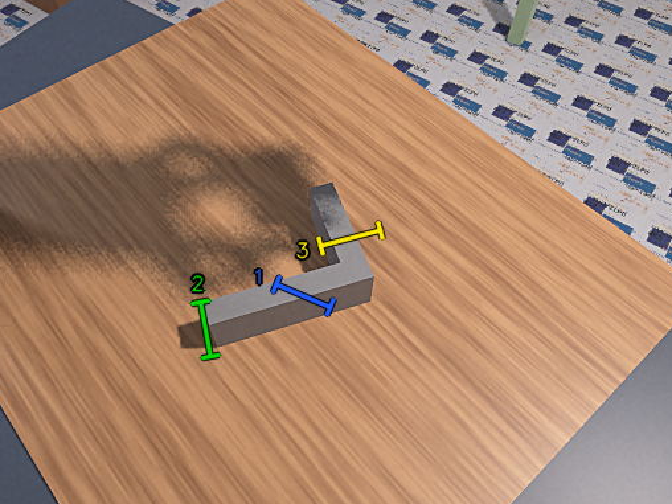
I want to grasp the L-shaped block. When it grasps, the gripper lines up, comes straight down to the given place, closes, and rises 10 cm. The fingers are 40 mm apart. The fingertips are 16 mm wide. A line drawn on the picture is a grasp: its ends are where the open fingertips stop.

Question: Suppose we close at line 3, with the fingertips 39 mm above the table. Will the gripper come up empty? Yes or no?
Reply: Yes
